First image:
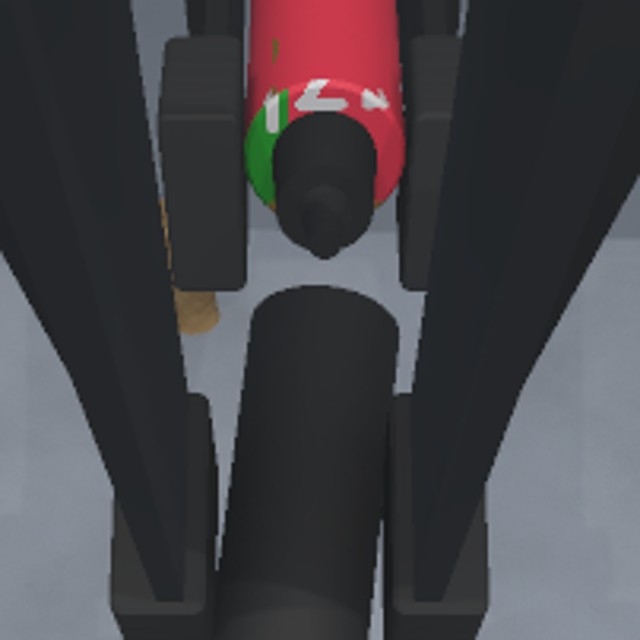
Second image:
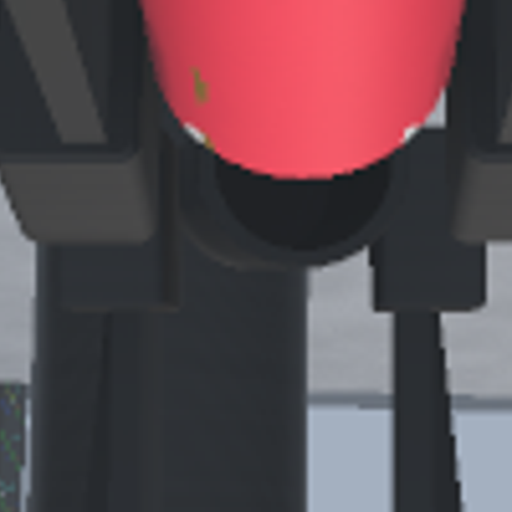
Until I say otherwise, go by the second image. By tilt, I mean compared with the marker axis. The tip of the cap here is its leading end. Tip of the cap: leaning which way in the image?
Right

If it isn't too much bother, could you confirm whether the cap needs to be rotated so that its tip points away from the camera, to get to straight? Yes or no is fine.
Yes

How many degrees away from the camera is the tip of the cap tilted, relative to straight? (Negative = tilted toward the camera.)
-18°

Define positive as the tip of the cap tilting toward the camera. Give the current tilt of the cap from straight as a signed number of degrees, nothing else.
18

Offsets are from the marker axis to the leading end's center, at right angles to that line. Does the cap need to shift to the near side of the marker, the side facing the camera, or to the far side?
near
